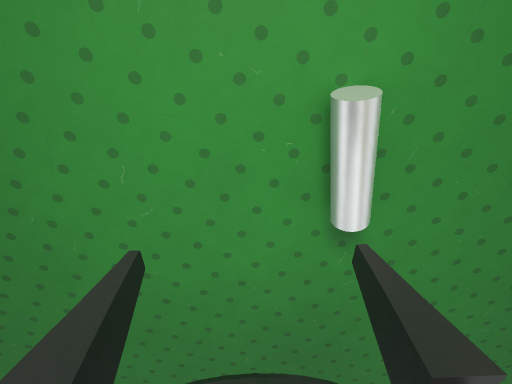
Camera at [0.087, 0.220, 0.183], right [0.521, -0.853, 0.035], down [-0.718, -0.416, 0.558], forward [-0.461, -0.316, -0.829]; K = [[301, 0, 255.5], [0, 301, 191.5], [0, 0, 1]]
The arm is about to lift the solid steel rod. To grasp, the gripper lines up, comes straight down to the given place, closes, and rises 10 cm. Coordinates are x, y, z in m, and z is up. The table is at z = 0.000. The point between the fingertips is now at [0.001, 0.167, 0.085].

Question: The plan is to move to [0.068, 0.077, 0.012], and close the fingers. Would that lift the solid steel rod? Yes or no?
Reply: No

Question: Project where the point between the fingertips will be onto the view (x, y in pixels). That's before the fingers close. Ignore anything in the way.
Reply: [420, 158]

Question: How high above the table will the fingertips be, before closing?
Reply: 0.012 m
